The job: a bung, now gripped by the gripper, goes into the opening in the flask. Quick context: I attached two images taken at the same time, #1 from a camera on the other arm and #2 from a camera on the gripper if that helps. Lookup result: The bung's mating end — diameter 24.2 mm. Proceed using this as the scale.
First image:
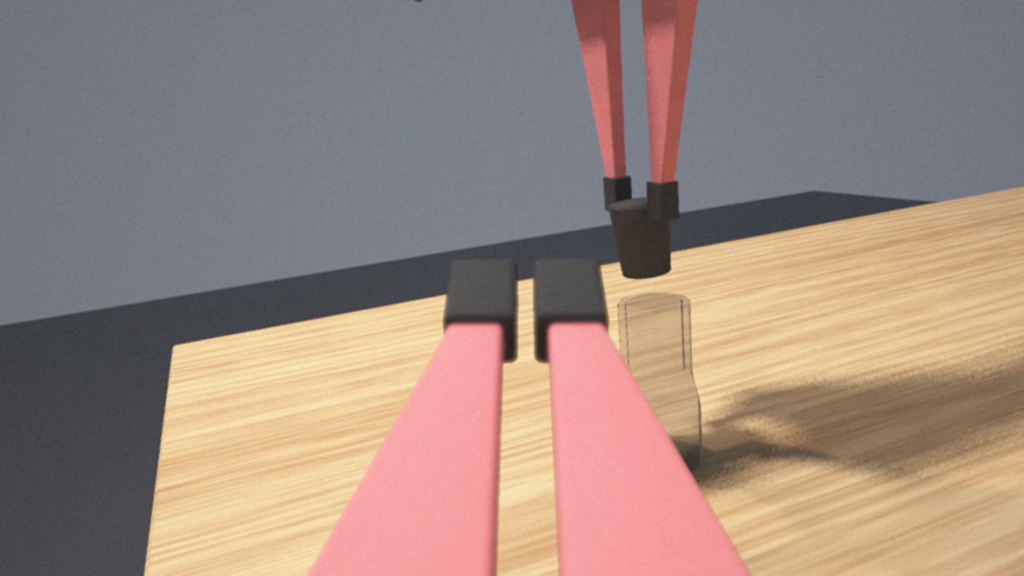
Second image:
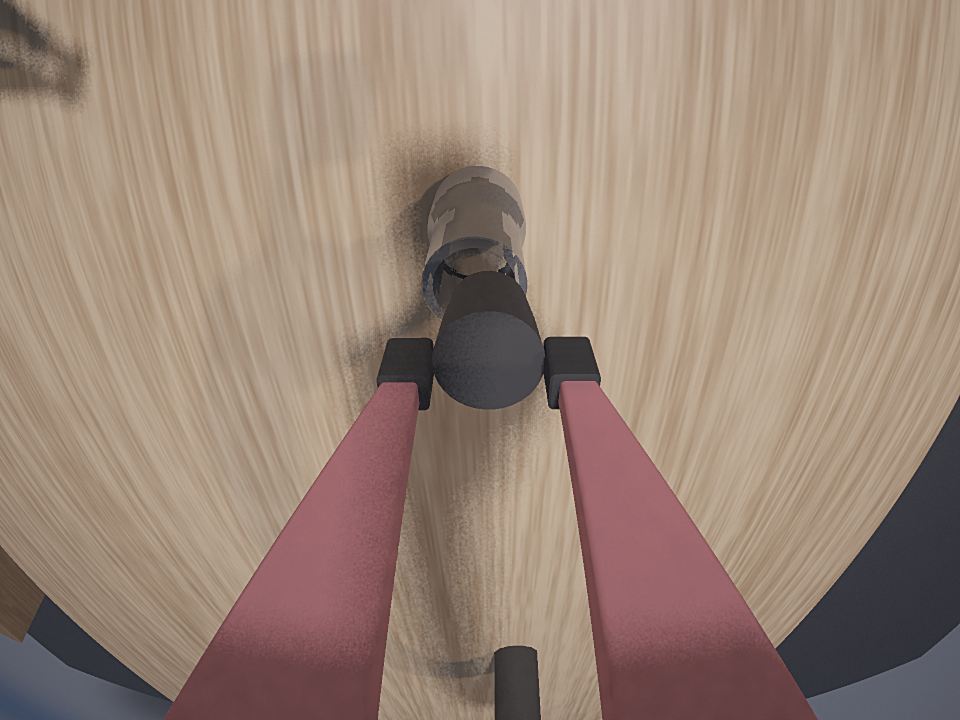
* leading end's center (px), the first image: [646, 271]
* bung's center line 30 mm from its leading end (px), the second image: [488, 360]
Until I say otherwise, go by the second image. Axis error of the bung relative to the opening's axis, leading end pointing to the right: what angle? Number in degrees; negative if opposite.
0
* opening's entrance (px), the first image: [653, 301]
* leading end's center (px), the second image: [488, 306]
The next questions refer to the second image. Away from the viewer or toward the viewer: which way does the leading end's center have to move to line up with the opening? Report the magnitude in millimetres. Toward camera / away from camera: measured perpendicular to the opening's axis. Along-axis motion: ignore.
away, 0.2 mm
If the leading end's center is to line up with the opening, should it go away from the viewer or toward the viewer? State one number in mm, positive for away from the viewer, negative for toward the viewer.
0.2
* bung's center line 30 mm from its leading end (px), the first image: [638, 205]
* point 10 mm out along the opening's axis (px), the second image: [473, 302]
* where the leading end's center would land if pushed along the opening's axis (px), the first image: [647, 299]
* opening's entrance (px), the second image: [474, 286]
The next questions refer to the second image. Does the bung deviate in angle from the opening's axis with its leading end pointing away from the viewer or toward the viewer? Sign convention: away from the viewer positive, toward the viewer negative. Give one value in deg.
5
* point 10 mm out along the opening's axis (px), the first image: [652, 279]
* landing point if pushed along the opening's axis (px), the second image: [488, 286]
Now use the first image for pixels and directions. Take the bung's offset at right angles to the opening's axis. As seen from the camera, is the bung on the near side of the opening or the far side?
far
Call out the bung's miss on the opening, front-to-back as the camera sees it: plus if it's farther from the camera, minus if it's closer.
+3.5 mm
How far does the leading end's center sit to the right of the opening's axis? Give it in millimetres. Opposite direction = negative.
-2.3
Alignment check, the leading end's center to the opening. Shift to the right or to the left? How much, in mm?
right, 2.3 mm
